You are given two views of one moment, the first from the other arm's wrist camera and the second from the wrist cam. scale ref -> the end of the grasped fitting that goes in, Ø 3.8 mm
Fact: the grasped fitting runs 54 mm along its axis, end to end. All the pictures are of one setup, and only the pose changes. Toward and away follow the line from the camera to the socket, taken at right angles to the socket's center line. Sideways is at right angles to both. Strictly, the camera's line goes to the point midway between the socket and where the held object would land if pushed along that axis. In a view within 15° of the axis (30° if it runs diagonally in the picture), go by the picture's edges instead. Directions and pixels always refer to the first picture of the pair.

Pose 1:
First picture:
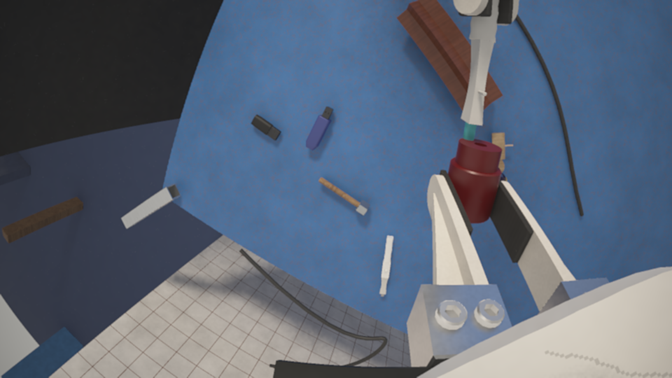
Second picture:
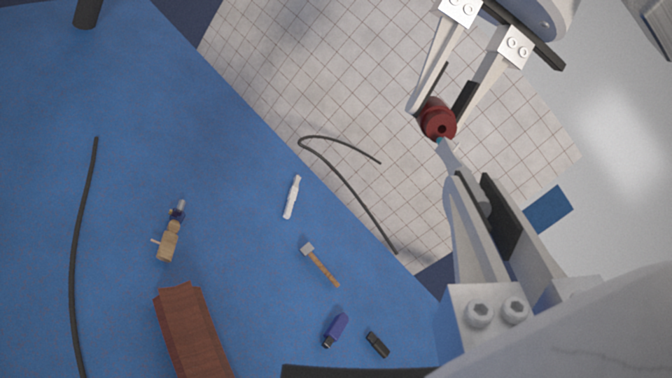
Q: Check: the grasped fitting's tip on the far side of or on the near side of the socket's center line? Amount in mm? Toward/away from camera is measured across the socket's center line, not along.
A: far side, 4 mm

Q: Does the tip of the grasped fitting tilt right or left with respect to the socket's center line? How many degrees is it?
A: 0°

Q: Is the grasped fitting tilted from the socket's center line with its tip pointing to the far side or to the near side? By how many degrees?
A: 0°

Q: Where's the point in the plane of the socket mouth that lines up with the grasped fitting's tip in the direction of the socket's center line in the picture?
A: (468, 139)

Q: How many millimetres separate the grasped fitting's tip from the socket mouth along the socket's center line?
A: 0 mm

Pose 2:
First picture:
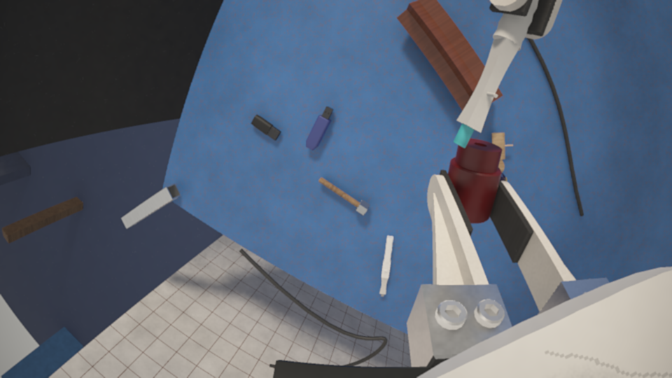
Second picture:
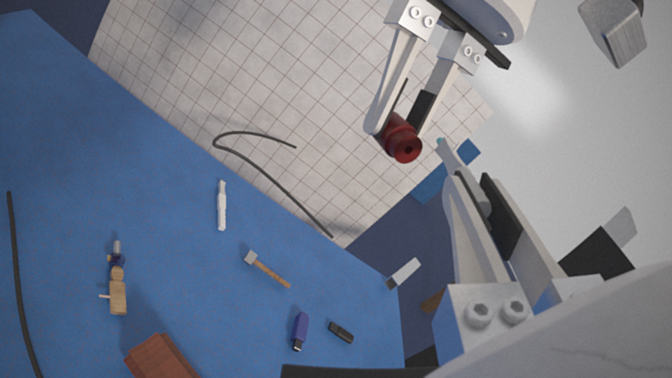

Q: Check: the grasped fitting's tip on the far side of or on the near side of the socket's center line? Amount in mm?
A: near side, 14 mm

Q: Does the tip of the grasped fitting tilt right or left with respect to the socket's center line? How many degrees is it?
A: left, 16°

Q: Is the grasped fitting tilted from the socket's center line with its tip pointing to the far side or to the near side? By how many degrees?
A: near side, 12°

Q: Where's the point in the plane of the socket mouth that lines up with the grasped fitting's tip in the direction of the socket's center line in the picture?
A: (458, 150)

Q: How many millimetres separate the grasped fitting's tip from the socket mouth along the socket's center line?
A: 2 mm
